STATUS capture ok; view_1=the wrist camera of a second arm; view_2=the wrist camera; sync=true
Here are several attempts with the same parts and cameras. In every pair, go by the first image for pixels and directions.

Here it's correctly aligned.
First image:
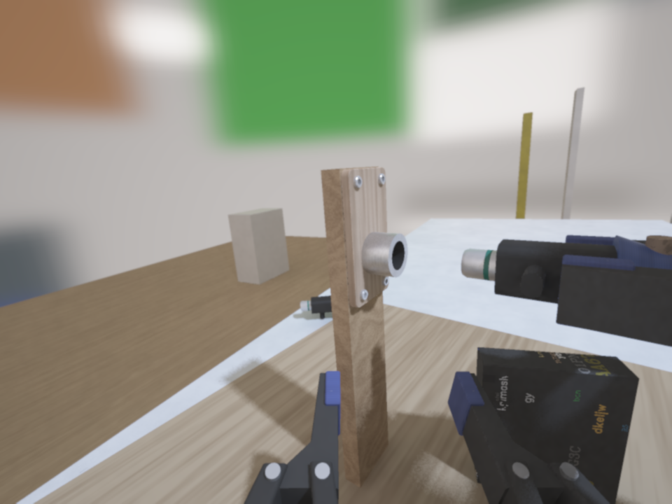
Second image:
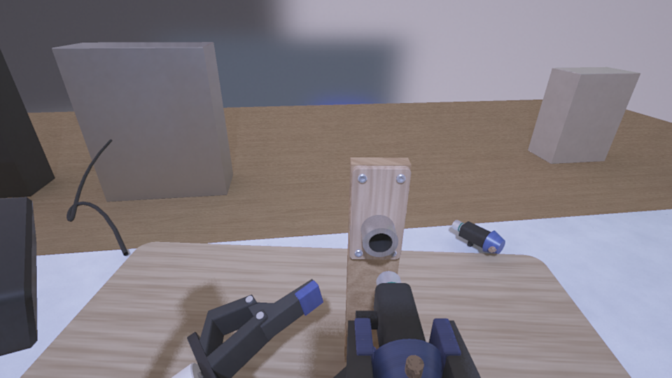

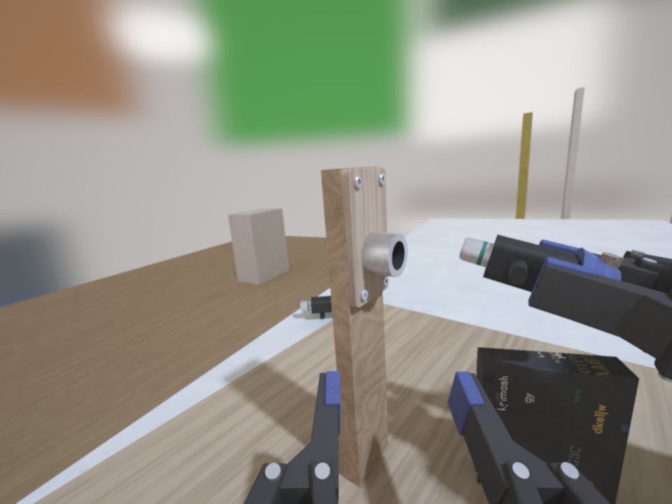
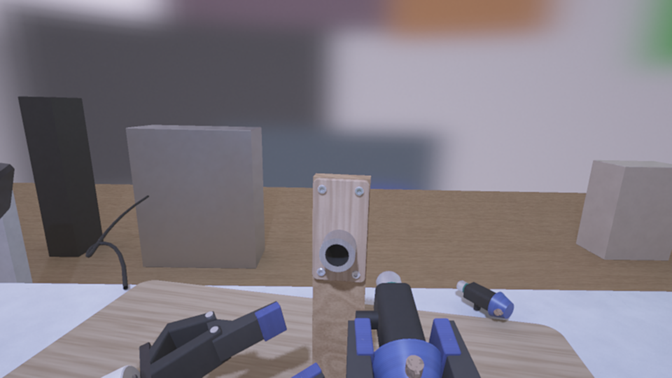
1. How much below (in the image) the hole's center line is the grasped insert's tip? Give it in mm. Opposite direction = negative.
-6.3
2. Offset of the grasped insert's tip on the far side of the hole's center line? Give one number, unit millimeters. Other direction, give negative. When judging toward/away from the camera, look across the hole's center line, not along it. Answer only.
26.3
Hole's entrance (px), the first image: (398, 255)
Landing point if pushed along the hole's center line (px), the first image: (421, 244)
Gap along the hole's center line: 20.4 mm

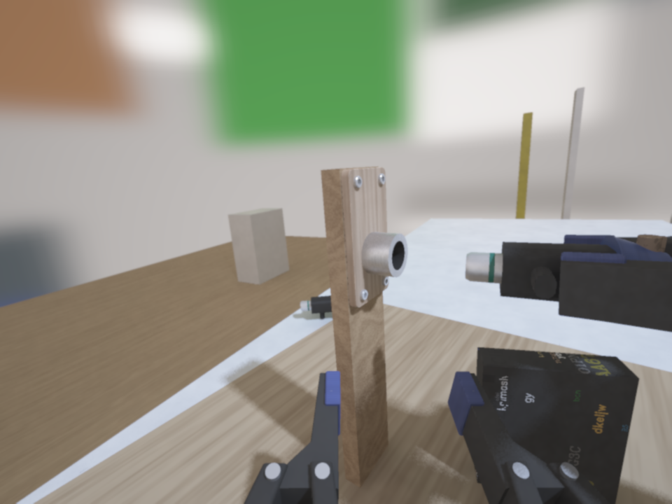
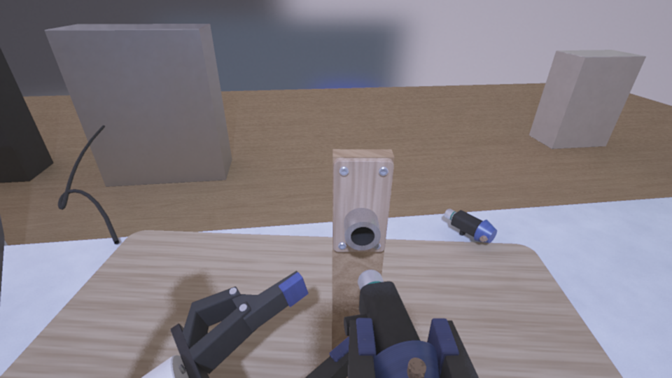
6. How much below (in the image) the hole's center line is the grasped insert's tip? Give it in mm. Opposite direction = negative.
1.4
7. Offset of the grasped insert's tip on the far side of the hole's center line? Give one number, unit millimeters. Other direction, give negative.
1.2
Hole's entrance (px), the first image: (398, 255)
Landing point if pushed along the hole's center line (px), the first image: (399, 258)
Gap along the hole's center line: 29.0 mm

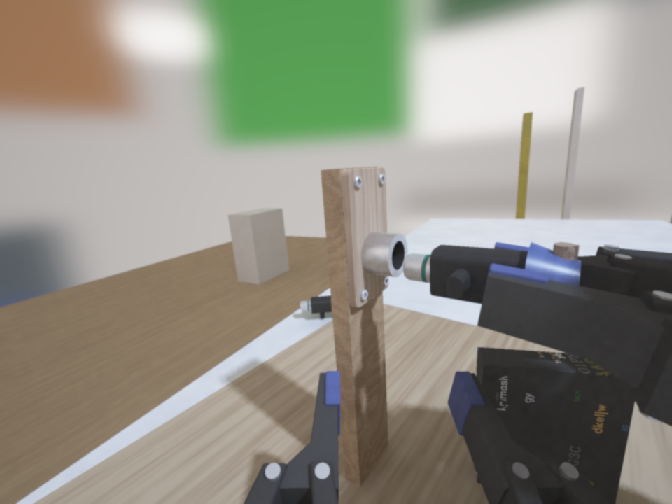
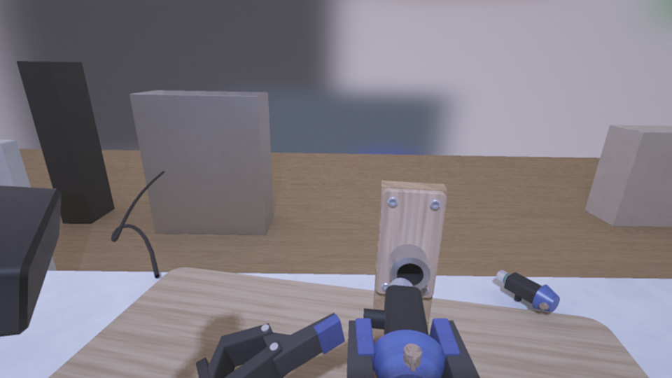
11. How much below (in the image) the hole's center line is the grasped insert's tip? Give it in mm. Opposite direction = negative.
4.2
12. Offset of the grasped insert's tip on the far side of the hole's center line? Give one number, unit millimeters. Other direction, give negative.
-3.7
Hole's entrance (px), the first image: (398, 255)
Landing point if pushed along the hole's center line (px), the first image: (393, 264)
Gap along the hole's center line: 6.7 mm

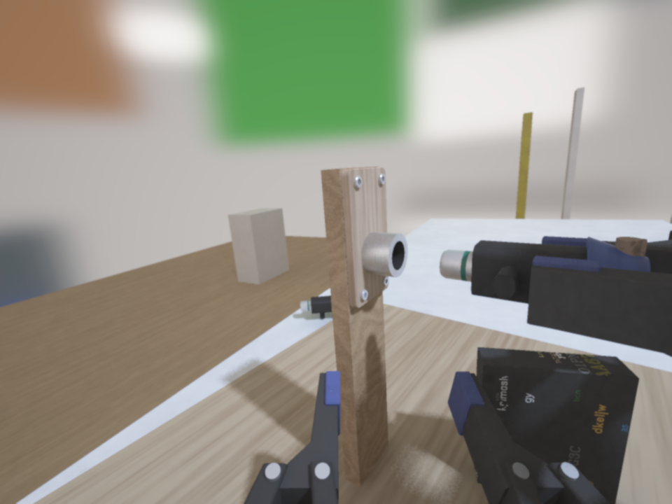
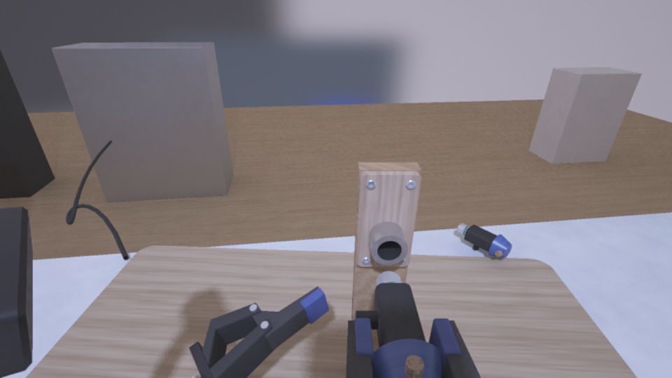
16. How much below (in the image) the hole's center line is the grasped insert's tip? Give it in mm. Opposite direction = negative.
1.2
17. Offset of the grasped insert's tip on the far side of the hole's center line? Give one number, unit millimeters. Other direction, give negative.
-3.8
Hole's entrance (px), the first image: (398, 255)
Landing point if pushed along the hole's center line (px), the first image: (394, 257)
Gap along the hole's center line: 21.6 mm
